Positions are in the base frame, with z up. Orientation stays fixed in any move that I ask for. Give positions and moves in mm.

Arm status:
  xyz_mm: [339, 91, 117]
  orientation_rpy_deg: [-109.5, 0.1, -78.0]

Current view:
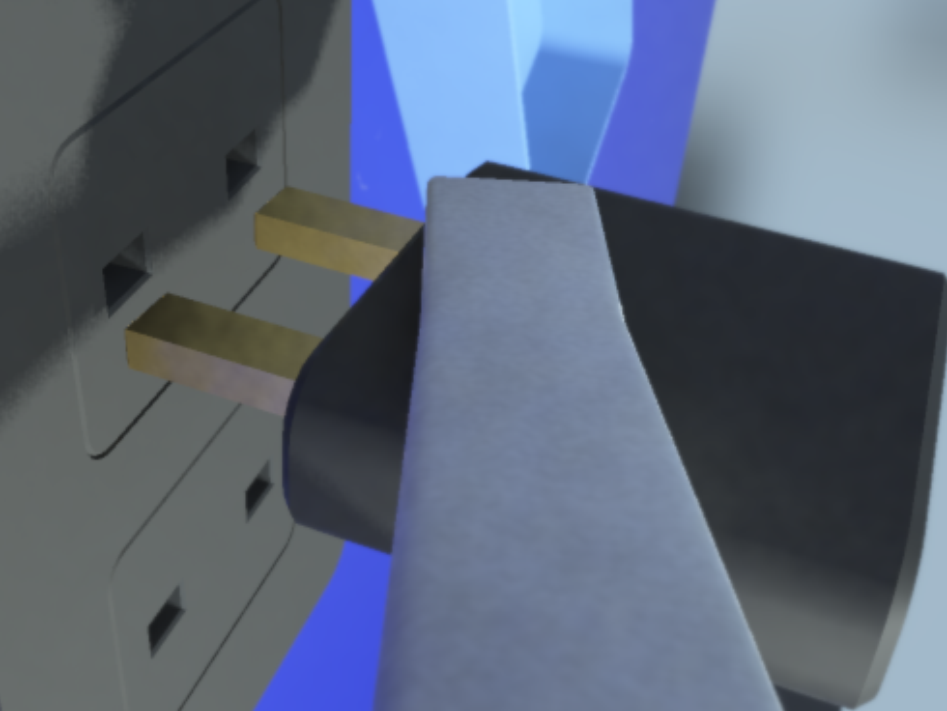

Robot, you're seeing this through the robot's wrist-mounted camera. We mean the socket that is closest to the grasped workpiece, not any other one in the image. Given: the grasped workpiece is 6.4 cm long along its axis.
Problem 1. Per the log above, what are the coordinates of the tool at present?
[339, 91, 117]
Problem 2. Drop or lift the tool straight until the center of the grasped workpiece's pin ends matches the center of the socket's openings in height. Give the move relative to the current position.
[0, 0, -5]
